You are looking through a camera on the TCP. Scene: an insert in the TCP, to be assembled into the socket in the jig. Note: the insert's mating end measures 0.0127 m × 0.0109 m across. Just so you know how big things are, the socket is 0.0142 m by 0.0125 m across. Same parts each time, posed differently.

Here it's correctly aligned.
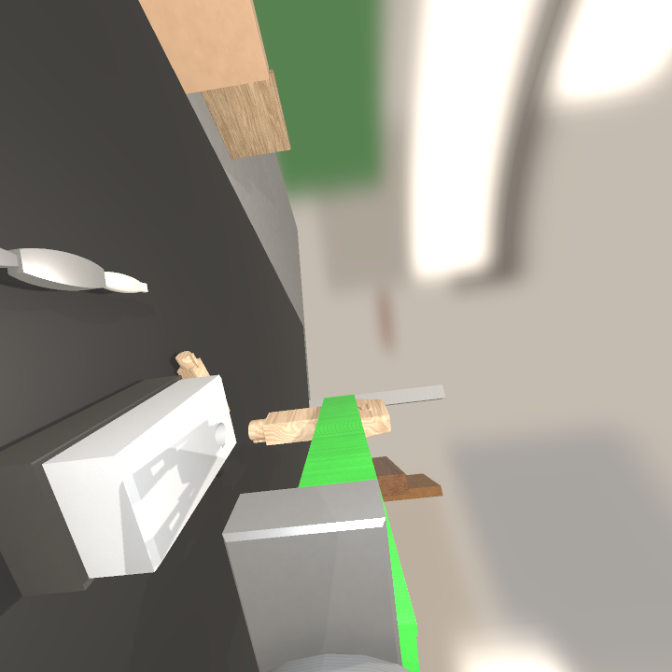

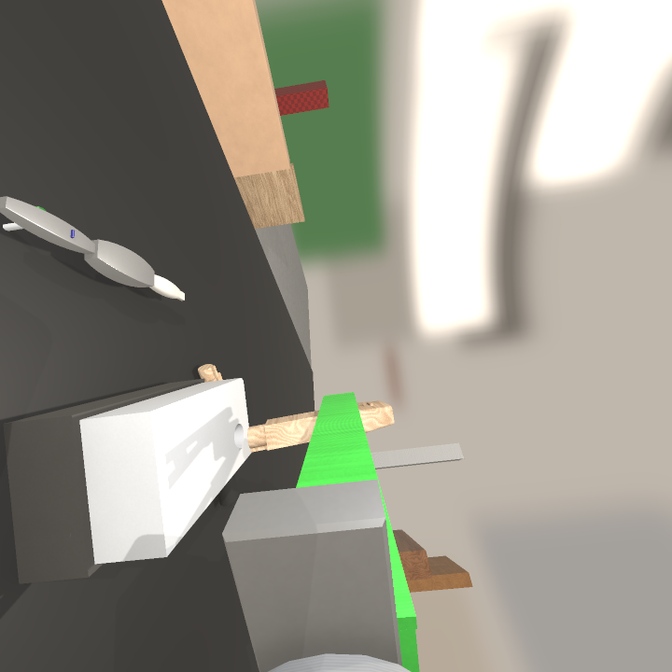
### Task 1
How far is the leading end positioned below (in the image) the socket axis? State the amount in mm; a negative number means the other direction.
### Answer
+1.9

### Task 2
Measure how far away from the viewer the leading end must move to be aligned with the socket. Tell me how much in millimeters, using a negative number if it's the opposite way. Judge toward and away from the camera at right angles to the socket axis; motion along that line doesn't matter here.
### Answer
+6.5

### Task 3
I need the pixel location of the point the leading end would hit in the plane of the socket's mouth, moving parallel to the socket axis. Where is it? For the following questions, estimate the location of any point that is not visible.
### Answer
[233, 439]

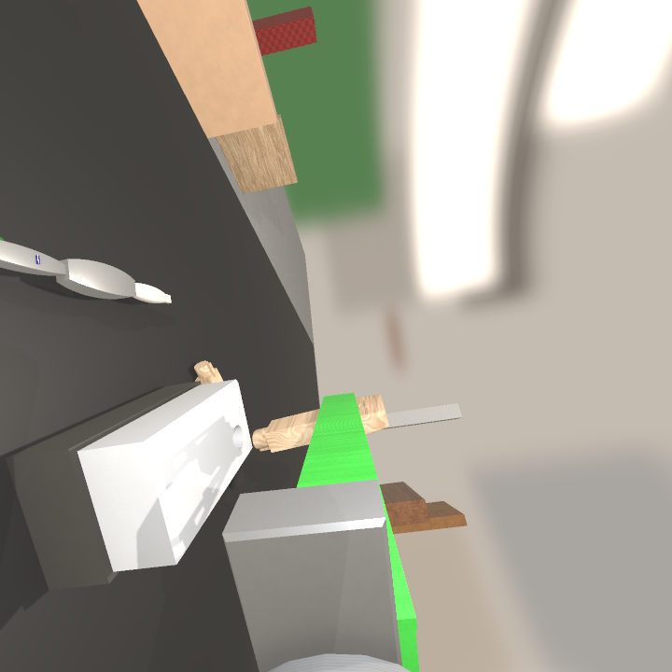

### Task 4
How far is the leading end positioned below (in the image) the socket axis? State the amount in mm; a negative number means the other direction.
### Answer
+3.2

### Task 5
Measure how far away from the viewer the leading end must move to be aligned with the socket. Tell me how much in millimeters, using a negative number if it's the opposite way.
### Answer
-3.3

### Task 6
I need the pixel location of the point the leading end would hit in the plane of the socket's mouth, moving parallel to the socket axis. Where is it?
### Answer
[240, 441]

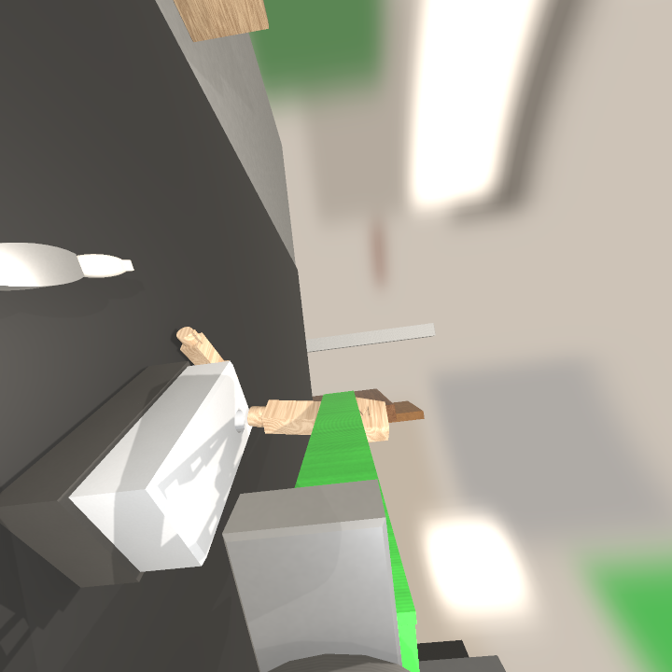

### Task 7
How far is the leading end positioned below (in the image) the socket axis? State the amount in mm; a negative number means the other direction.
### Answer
-2.0

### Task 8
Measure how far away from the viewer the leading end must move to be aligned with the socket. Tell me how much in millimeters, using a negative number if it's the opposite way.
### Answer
-2.2

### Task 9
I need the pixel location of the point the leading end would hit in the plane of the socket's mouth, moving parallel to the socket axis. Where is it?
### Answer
[241, 417]
